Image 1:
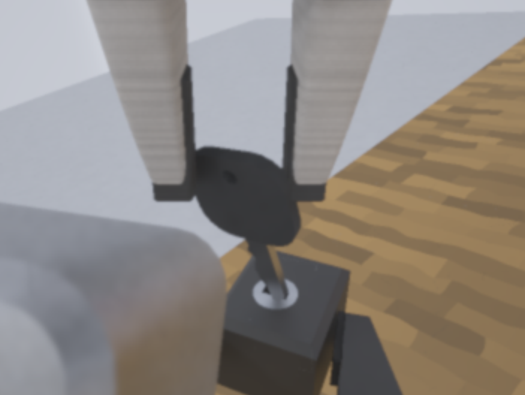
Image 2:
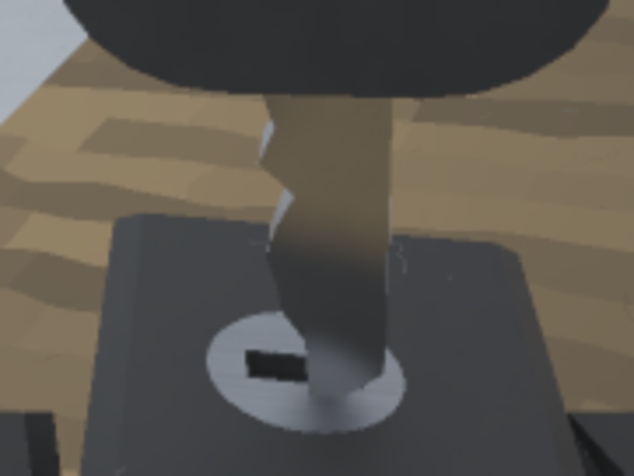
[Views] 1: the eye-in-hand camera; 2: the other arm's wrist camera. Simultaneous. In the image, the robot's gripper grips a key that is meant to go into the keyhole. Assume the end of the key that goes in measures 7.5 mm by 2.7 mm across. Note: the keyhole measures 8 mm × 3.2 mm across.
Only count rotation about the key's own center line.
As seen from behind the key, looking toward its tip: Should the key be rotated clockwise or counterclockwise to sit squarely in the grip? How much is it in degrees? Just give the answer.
30° counterclockwise

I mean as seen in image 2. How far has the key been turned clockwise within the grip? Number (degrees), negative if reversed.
30

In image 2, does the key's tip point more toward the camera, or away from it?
Away

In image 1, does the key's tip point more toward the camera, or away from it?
Away

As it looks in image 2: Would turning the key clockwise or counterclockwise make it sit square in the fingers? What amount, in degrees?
30° counterclockwise
